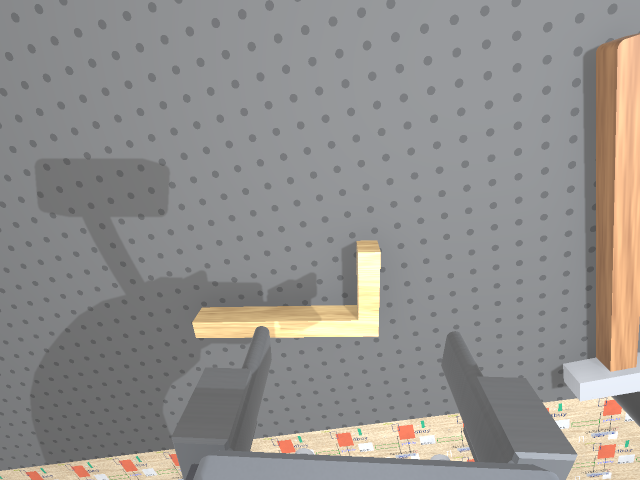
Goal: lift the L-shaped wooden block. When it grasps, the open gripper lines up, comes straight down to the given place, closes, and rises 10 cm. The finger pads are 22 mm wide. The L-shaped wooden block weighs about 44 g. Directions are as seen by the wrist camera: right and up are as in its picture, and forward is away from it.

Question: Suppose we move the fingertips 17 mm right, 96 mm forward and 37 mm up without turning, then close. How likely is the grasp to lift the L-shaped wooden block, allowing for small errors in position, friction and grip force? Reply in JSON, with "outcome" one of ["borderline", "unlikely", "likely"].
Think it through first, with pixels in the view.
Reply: Open fingertips: (313, 253) and (416, 254)
Their height above the table: 17 mm
Way in: clear.
The fingers overlap it by 5 mm from their tips.
Width at the pads: 16 mm
Once gripped, the pads press on it head-on.
Weight: about 44 g
Center of mass: (308, 310), 72 mm horizontally from the middle of where it's gripped
The pads can hold that.
Answer: {"outcome": "likely"}
